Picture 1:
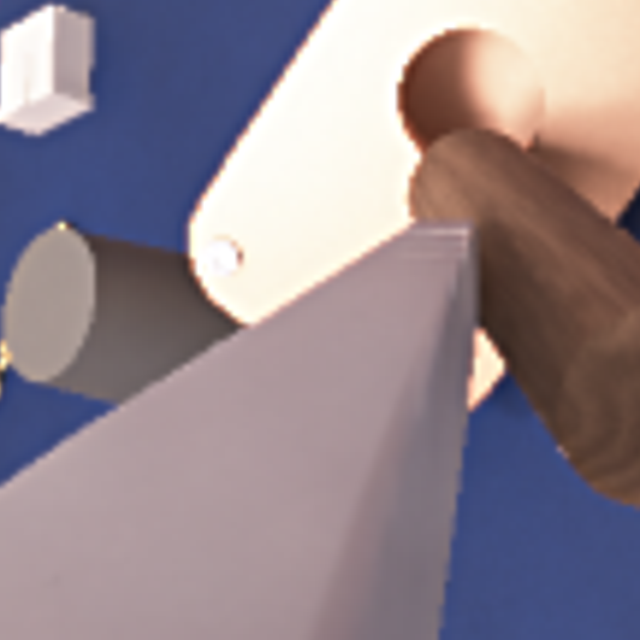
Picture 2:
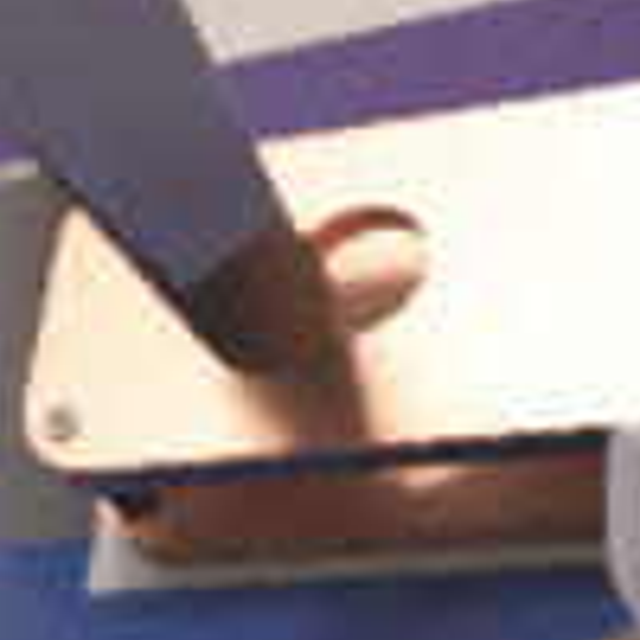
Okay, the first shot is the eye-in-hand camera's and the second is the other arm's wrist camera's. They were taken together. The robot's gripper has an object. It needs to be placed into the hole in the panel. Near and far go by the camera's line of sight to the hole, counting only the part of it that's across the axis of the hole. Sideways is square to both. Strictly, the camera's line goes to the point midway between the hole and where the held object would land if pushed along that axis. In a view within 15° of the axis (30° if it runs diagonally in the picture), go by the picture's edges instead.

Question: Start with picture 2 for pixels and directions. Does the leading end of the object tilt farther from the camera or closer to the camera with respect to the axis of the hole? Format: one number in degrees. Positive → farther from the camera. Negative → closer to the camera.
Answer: 17

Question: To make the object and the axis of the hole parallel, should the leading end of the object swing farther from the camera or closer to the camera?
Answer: closer

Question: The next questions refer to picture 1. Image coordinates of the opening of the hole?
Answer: (470, 100)

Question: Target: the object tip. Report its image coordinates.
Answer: (475, 195)

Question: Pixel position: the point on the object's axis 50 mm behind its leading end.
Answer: (597, 332)

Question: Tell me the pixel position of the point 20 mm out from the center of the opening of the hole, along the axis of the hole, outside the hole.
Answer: (446, 135)

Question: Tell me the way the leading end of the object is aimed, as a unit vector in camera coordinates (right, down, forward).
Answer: [-0.21, -0.15, 0.97]

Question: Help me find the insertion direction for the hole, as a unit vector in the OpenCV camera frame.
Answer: [0.08, -0.16, 0.98]

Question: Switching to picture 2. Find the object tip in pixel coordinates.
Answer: (263, 306)

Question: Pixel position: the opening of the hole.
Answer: (355, 269)

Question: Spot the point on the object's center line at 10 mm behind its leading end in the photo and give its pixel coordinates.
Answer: (236, 271)

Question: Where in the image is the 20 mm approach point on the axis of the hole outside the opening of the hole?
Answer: (275, 152)

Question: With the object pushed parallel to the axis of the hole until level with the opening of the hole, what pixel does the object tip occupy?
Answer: (281, 329)

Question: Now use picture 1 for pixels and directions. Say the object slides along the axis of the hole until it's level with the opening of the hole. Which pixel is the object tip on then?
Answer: (479, 186)
